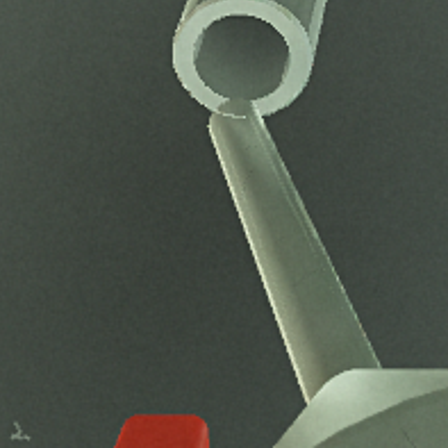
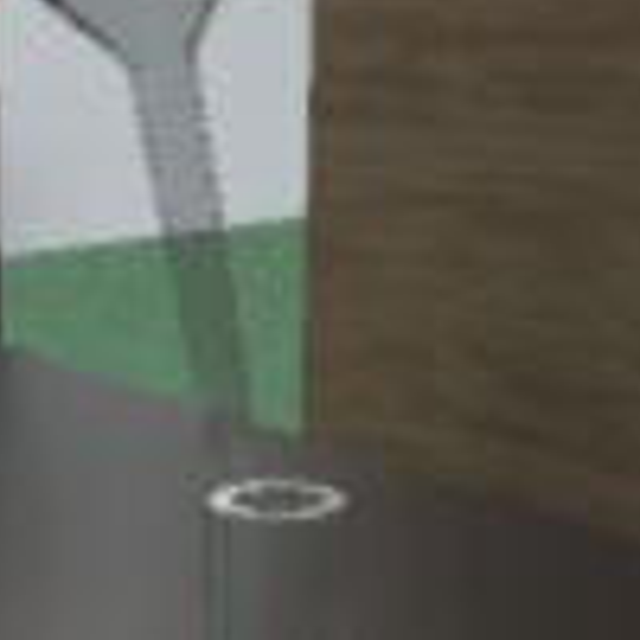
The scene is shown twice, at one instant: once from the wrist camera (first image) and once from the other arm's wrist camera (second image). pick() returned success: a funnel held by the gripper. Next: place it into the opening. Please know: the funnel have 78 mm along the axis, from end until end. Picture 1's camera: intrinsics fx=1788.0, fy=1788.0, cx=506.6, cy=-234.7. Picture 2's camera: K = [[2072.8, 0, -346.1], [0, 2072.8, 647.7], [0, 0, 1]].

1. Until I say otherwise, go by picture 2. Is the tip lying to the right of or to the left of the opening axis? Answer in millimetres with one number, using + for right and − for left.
-4.1
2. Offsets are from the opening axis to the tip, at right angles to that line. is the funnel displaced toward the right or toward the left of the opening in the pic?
toward the left
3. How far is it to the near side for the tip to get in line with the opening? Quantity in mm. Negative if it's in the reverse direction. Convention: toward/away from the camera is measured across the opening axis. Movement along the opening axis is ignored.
2.5
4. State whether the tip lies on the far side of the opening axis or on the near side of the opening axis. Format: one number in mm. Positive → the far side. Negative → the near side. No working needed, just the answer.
2.5
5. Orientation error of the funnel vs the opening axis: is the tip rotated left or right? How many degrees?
Right, 9°
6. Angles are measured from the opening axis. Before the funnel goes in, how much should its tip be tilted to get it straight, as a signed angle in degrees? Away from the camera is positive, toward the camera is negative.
-18°
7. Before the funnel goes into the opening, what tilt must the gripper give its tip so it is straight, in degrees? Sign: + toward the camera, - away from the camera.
+18°
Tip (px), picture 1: (234, 122)
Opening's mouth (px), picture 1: (241, 58)
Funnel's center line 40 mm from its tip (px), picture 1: (345, 388)
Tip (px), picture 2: (235, 456)
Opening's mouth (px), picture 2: (277, 499)
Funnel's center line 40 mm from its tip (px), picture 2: (164, 76)
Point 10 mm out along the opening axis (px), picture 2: (280, 398)
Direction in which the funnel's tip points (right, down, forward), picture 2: [0.31, 0.79, 0.53]
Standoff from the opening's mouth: 3.7 mm
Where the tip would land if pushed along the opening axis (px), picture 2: (235, 492)
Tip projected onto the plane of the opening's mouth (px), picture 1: (239, 102)
